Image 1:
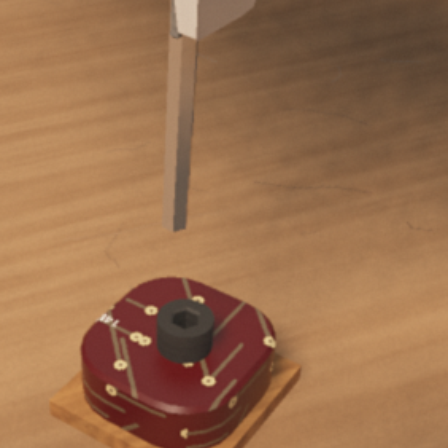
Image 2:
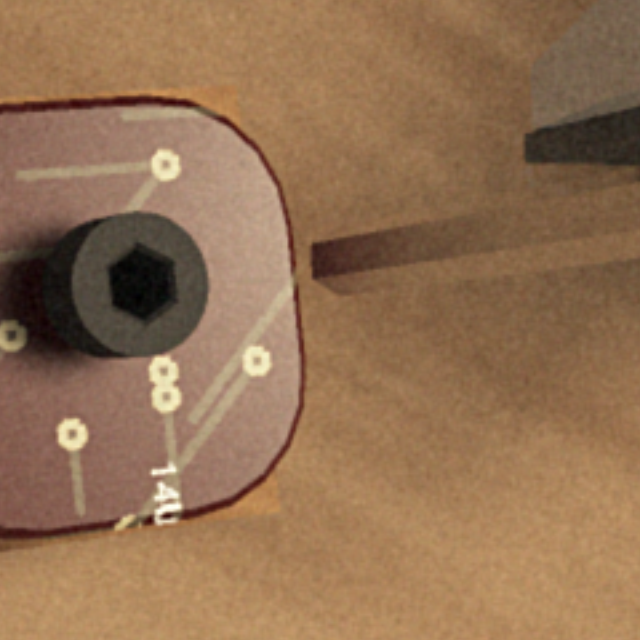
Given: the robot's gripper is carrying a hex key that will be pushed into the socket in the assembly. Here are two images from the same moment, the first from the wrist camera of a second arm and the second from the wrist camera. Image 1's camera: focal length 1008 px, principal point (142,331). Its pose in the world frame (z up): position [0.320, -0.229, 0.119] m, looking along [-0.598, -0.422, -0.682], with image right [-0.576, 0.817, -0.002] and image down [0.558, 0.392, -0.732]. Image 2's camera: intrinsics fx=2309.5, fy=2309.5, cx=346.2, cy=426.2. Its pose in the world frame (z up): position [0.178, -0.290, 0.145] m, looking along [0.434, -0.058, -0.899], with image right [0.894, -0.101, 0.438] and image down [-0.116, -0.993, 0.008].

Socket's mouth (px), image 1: (185,317)
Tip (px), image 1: (174,225)
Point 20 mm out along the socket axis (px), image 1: (189,206)
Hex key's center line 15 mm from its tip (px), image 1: (179,126)
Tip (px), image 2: (337,261)
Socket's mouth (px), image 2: (141,284)
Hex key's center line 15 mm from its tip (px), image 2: (475,238)
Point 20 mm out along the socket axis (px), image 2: (283,265)
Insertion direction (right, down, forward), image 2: [-0.44, -0.01, 0.90]
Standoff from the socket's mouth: 19.1 mm
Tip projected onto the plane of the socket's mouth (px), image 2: (196,279)
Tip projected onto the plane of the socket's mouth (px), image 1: (172,330)
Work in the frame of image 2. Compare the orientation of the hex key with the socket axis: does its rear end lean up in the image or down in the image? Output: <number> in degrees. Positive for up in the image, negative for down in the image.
1
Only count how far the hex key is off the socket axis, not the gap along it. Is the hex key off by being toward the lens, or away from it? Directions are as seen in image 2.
Away from the lens, 3.5 mm.
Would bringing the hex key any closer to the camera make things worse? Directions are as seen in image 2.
No
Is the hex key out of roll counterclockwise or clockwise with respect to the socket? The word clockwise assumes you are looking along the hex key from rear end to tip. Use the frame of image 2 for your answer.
Clockwise
